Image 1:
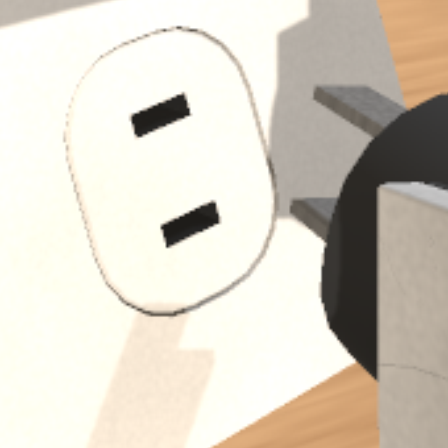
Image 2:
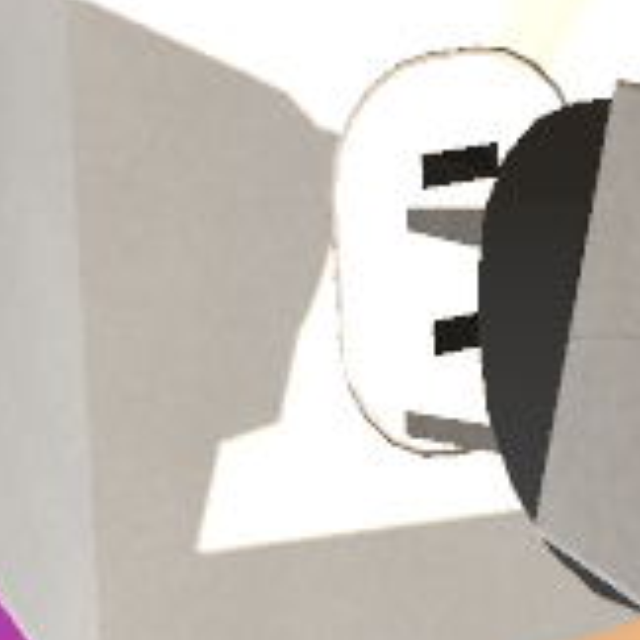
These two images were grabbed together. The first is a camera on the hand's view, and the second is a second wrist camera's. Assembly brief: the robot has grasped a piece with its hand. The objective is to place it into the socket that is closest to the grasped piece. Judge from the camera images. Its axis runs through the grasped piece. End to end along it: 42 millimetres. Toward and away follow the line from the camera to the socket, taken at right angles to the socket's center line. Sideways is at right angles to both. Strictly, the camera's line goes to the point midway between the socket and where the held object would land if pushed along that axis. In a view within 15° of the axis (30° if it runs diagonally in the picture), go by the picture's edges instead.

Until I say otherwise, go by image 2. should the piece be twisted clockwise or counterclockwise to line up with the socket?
counterclockwise
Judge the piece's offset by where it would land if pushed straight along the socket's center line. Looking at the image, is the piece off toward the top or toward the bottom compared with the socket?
It's off toward the bottom of the image.
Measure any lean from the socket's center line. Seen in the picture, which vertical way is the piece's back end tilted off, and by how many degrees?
Up, 16°
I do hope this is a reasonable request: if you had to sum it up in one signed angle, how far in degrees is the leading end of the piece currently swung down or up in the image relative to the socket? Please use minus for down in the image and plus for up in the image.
-16°
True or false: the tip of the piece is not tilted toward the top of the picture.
True
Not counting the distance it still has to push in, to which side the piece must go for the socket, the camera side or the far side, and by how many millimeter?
To the far side, 10 mm.
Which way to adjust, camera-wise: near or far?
Far.
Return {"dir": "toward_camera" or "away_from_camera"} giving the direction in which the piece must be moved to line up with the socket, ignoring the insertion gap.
{"dir": "away_from_camera"}
